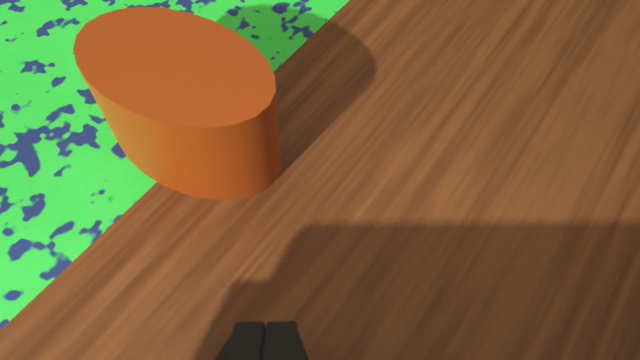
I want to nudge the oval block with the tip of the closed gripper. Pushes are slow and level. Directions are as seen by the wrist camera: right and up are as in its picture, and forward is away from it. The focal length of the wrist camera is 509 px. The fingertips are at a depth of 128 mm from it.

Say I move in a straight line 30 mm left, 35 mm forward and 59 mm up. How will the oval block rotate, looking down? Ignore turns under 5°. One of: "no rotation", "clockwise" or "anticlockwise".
no rotation

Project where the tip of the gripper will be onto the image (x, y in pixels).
(183, 118)
